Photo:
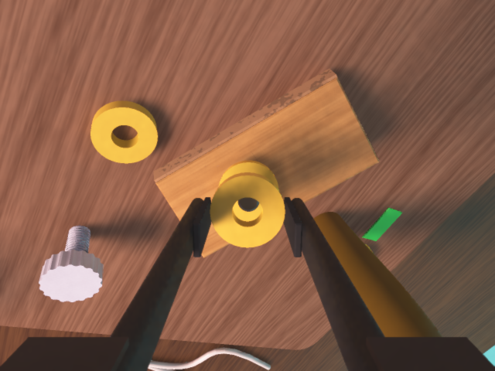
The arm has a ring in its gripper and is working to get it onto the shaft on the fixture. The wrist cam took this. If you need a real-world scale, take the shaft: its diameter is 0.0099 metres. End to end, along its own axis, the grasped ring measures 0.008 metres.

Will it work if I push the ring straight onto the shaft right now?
Yes. It's lined up and straight, so guide it straight on.
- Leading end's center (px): [247, 207]
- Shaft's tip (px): [248, 201]
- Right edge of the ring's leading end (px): [283, 207]
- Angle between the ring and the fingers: 0 deg
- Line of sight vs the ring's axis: 15 deg
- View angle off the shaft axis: 15 deg
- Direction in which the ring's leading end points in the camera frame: [0.00, -0.21, 0.98]
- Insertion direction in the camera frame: [0.00, -0.21, 0.98]
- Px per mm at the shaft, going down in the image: 2.2
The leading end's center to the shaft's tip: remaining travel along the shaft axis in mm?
Unclear from nearly end-on: probably 0 to 10 mm. A side view would settle it.
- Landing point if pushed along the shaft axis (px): [247, 202]
